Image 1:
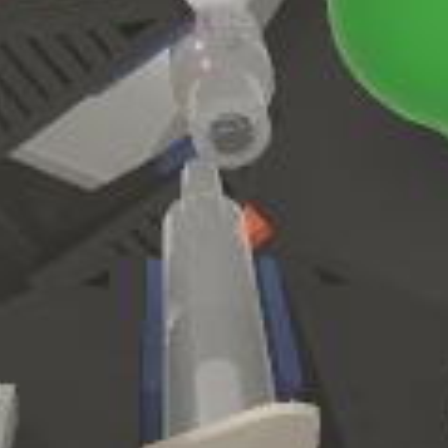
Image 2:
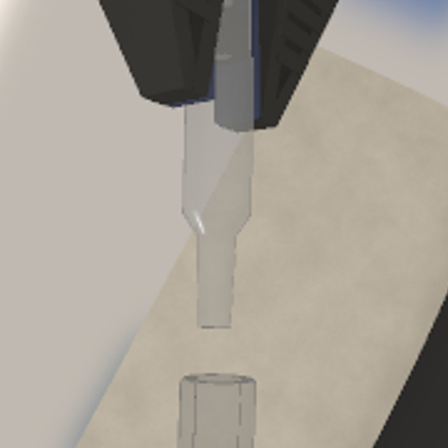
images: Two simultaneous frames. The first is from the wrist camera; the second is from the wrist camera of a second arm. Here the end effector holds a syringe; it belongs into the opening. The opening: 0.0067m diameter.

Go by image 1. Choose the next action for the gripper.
Move the syringe 4.9 mm right and 1.6 mm closer to the camera. Then slide it straight in.
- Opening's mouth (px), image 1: (231, 133)
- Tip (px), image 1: (200, 171)
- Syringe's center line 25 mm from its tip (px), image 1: (208, 267)
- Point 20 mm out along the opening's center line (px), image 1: (242, 197)
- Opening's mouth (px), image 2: (218, 378)
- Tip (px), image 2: (214, 327)
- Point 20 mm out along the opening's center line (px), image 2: (222, 241)
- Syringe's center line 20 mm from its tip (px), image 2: (217, 182)
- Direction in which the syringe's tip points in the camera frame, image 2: [-0.03, 0.99, -0.13]
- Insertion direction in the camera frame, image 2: [-0.03, 0.99, -0.13]
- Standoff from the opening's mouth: 7.8 mm
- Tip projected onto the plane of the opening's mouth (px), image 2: (212, 383)
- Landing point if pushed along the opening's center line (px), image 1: (198, 148)
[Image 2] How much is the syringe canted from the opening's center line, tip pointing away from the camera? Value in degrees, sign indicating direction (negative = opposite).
0
